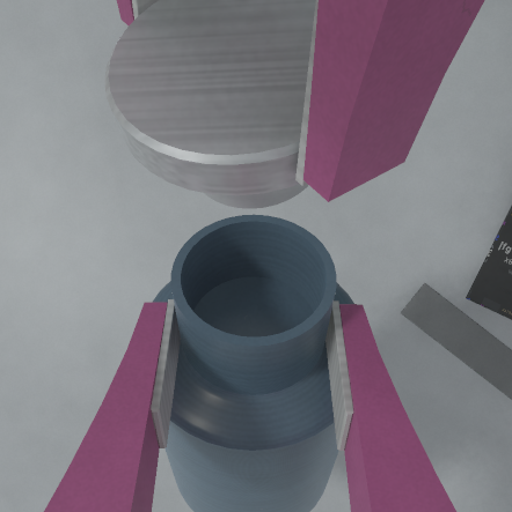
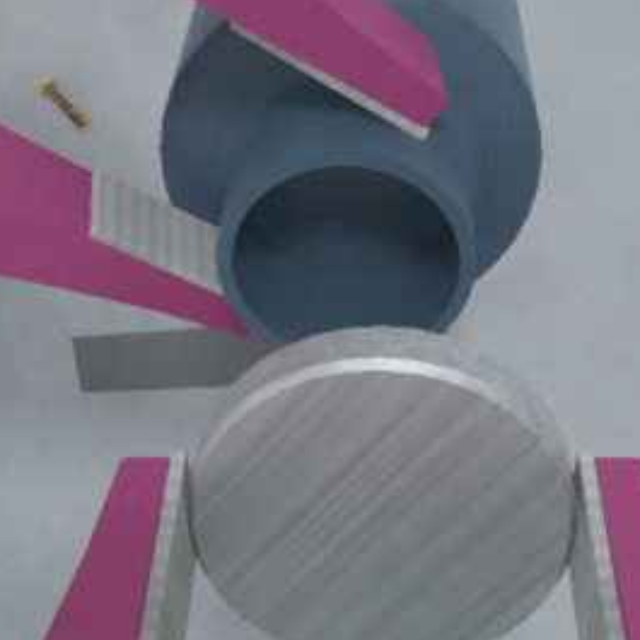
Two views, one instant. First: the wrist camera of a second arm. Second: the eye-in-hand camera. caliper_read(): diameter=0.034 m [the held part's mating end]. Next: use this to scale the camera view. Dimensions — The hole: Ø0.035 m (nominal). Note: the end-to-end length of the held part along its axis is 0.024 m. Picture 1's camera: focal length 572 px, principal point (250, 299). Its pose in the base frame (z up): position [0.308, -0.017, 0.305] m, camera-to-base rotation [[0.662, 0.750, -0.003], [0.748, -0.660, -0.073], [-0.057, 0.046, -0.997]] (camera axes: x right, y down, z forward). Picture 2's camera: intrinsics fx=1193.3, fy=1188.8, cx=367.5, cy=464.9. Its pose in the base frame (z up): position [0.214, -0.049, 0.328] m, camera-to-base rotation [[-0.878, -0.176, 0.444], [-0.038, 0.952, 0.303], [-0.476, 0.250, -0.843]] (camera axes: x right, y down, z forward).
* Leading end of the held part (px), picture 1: (255, 155)
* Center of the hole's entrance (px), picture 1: (253, 274)
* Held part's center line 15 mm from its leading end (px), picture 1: (247, 97)
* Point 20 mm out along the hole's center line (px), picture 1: (254, 216)
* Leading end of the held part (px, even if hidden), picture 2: (386, 421)
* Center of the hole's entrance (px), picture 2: (346, 267)
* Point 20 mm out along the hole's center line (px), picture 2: (342, 349)
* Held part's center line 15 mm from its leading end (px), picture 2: (382, 485)
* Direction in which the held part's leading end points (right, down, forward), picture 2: [0.04, -0.58, 0.81]
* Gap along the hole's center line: 30.0 mm
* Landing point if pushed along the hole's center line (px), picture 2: (386, 293)
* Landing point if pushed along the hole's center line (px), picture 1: (254, 249)
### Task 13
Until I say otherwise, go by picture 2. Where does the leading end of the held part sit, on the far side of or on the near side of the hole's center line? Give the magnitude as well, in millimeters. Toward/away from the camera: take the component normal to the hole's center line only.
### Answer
4.5 mm to the far side
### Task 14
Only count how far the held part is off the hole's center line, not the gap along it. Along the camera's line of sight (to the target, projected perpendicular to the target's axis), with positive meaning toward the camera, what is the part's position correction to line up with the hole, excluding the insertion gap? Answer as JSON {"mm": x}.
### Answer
{"mm": 4.5}
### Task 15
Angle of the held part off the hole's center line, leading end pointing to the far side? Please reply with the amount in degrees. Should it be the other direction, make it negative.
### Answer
8.4
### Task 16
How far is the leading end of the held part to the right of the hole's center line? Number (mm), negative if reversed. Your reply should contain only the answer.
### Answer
6.4
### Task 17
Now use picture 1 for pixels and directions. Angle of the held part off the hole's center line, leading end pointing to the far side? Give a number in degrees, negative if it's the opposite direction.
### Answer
6.3
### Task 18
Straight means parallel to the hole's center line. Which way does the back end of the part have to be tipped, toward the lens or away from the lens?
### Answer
Away from the lens
